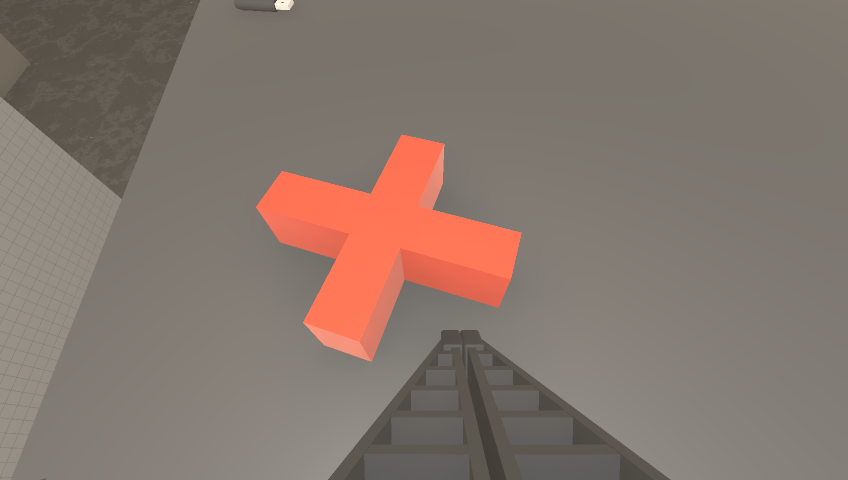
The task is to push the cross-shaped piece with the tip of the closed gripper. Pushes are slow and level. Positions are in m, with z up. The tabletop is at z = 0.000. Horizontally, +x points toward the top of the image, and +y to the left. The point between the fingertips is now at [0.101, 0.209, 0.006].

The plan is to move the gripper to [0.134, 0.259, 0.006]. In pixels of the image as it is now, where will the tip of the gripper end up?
[348, 279]

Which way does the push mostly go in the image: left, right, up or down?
left

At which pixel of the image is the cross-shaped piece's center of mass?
[388, 238]

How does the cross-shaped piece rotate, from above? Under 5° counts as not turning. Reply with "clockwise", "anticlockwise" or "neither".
clockwise
